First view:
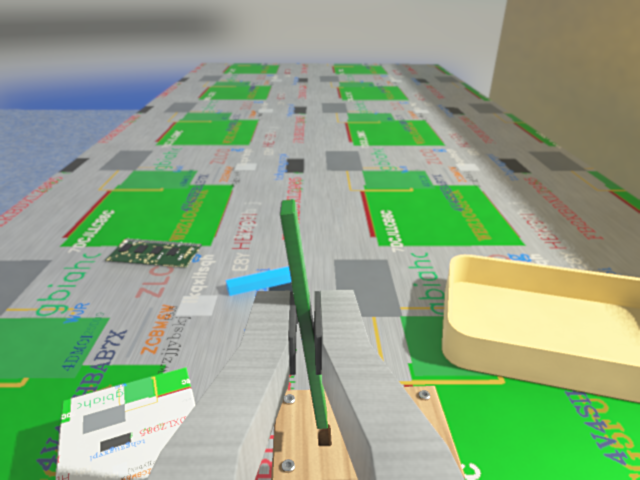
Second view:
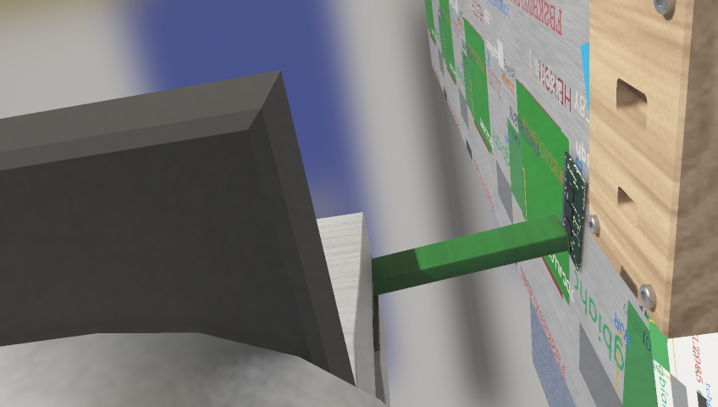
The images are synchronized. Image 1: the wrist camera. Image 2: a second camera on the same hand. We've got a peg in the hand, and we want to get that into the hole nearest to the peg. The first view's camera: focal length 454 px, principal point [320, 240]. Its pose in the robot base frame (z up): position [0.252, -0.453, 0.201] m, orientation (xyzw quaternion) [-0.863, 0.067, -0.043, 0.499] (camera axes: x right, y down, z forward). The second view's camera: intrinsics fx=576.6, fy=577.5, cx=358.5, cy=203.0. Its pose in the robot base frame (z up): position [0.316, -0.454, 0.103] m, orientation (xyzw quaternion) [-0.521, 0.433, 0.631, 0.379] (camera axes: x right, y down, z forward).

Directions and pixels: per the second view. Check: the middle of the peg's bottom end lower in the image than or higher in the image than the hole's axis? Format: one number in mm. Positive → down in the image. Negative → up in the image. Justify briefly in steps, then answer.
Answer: Leading end at [563, 231], hole at [627, 206]
Gap along the axis ≈ 13.1 mm
Pushed straight in, it lands at [635, 220]
Its miss has a component of 15.9 px down in the image
Scale that way ≈ 5.4 px/mm
Offset = 15.9 / 5.4 = 2.9 mm
So: +2.9

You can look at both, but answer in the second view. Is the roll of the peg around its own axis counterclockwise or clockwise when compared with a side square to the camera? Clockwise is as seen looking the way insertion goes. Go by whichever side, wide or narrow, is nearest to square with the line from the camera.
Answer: Clockwise

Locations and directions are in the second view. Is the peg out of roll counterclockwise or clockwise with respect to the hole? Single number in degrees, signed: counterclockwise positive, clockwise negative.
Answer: -1

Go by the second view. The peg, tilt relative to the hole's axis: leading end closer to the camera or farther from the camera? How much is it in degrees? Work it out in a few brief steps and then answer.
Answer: If it were straight, the peg would be seen about 76° from end-on
It's seen about 80° from end-on
Its back end leans 80 - 76 = 4° farther from the camera, so its leading end points closer to the camera
So: 4 deg closer

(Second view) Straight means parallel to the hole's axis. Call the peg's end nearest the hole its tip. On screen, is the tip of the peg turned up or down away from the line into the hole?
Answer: up

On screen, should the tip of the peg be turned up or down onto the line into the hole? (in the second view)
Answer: down

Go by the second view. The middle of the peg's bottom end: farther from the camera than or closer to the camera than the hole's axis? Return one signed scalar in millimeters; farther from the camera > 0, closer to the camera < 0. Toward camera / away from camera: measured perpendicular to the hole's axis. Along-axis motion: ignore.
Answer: -2.8
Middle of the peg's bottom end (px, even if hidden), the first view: [322, 419]
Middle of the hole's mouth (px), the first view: [324, 435]
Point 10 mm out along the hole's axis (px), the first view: [324, 415]
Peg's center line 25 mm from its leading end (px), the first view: [313, 363]
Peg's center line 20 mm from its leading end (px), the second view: [457, 256]
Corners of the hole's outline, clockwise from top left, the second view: [618, 184], [637, 205], [636, 228], [617, 206]
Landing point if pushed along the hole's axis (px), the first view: [321, 445]

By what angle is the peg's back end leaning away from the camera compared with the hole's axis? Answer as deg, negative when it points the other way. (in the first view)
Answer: 0

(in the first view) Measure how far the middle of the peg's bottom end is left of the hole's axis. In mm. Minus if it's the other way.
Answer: +0.9
